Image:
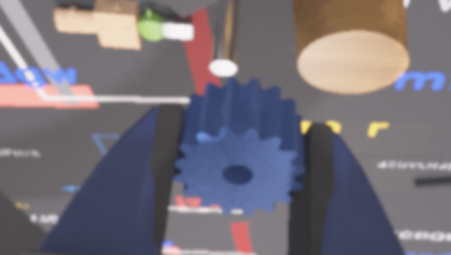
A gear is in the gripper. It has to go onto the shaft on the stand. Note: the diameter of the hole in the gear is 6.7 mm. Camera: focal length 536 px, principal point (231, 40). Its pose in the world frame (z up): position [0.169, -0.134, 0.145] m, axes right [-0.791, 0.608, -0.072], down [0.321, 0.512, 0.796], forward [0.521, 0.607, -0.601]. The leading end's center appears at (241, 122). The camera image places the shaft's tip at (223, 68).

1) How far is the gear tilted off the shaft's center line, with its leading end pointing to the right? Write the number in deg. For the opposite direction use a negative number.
+1
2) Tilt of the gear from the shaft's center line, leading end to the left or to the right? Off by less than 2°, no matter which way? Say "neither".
neither
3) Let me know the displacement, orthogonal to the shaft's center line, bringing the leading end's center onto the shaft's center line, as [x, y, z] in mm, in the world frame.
[3.9, -4.4, 0.0]
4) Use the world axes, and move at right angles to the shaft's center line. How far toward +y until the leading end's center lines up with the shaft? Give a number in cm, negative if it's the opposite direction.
-0.44
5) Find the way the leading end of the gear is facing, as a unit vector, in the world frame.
[0.18, 0.23, -0.96]
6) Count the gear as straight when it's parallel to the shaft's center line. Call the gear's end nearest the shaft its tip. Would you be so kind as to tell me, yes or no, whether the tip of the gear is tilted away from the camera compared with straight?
Yes
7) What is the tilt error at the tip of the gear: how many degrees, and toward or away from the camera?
17° away from the camera
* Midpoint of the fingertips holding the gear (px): (240, 129)
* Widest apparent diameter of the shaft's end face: 25 px
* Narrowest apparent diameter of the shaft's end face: 14 px
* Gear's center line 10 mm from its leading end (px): (239, 153)
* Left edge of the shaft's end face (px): (210, 67)
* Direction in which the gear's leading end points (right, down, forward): [0.07, -0.59, 0.81]
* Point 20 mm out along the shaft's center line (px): (216, 139)
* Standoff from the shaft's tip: 1.46 cm
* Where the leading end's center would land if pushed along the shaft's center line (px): (245, 71)
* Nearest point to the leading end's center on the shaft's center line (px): (218, 118)
